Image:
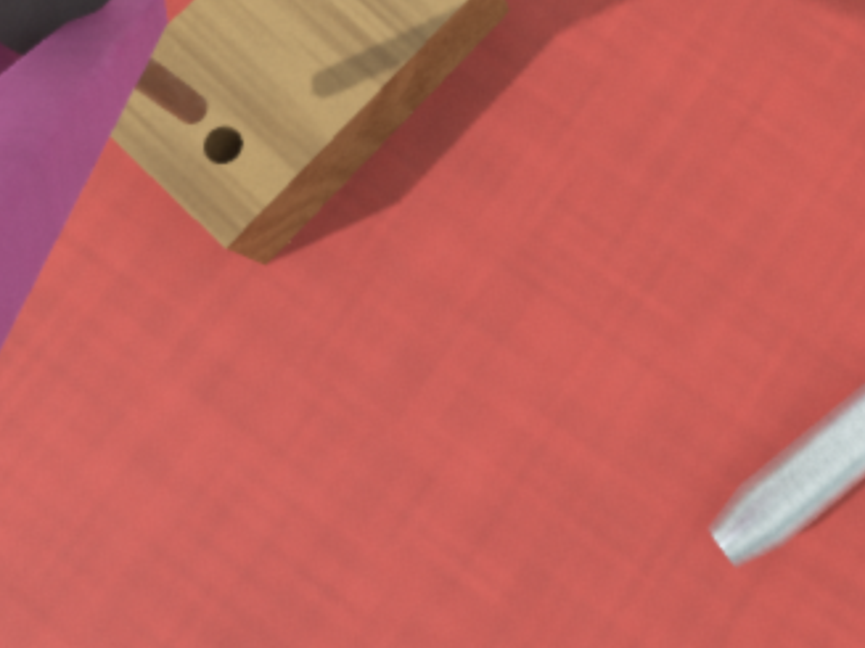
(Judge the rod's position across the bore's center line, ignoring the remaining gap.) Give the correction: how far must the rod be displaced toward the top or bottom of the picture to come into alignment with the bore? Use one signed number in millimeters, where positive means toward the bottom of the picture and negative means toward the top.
+1.9 mm
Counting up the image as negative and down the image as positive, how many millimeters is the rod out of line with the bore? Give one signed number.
-1.9 mm
